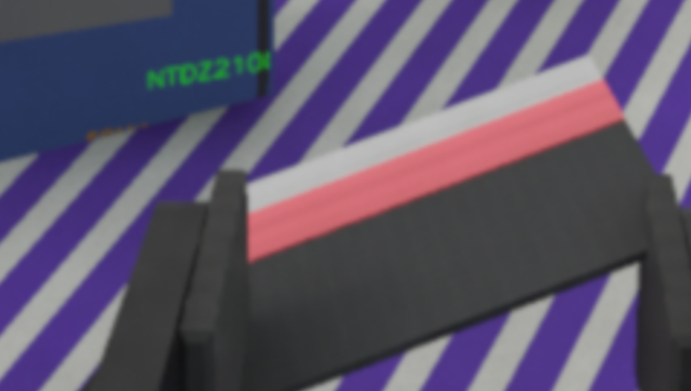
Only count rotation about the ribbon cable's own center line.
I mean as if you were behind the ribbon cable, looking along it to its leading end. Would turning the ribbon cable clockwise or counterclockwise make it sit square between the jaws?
clockwise
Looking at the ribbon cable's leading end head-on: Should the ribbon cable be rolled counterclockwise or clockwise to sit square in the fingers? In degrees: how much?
19.3° counterclockwise
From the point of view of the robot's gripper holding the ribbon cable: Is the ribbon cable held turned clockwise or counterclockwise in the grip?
counterclockwise
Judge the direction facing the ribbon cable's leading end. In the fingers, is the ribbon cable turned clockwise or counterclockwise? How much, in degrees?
19.3° clockwise
